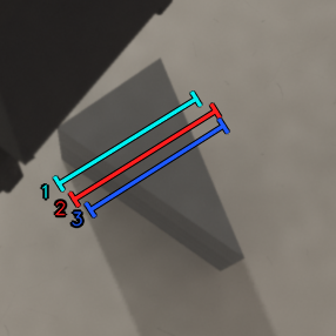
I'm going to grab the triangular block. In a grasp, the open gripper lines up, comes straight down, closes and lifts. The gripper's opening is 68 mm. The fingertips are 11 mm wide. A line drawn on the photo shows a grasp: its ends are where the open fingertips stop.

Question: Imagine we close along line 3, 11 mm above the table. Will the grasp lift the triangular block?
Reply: Yes.
